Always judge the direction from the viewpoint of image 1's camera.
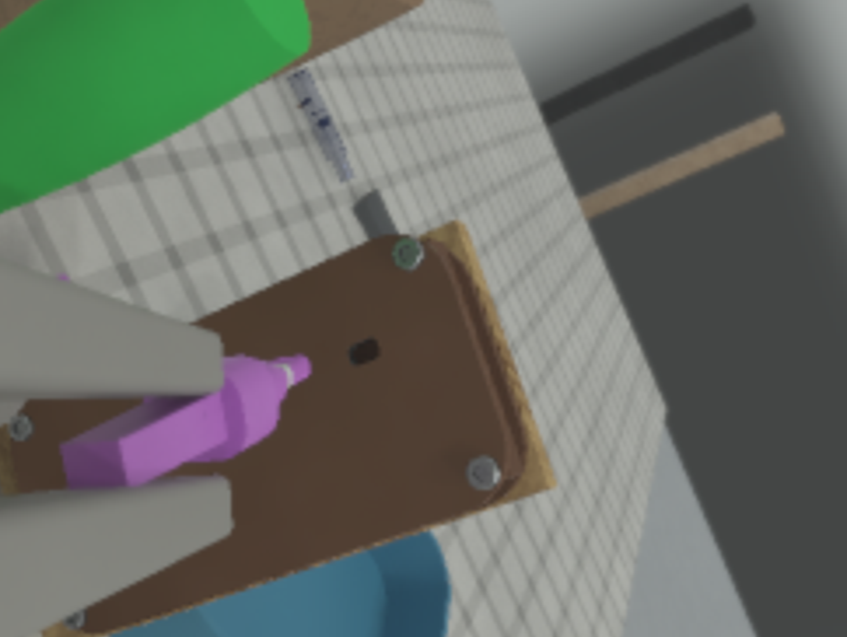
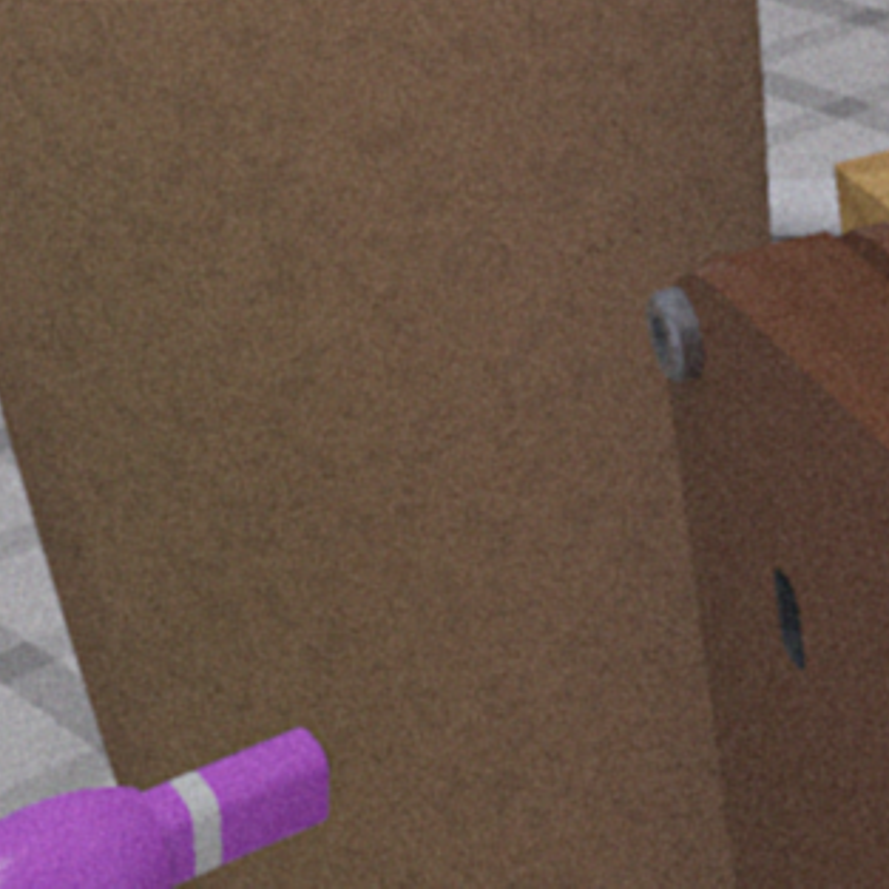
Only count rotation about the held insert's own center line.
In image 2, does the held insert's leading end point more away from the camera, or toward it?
away
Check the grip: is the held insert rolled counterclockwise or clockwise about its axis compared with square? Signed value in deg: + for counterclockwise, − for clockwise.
0
